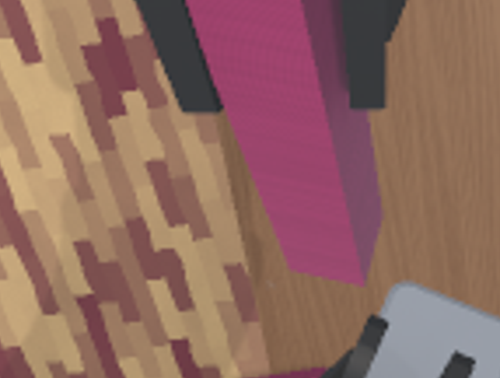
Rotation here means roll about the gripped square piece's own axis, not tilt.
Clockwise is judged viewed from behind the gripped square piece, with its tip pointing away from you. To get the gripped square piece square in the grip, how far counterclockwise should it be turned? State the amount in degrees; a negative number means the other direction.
15

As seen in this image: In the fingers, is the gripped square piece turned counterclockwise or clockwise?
clockwise

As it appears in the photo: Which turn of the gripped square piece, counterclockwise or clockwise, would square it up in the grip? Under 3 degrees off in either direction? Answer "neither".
counterclockwise
